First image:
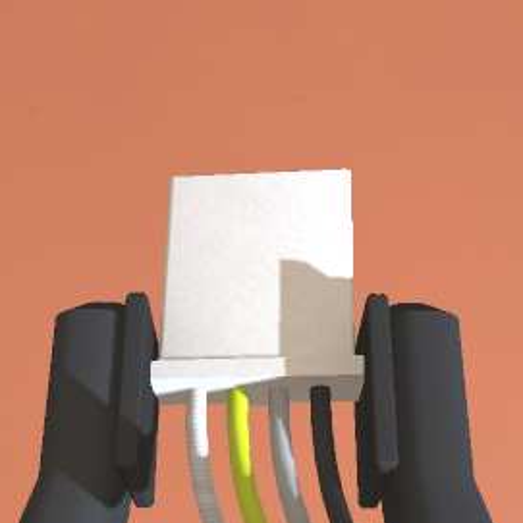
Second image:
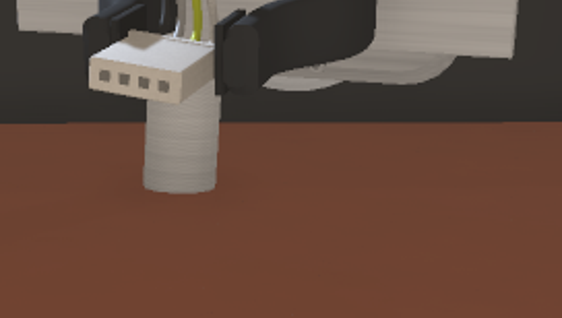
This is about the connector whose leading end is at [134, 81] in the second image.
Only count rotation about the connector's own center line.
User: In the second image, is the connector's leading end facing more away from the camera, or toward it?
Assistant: toward

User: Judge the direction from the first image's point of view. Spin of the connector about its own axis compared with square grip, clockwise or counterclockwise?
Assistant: counterclockwise
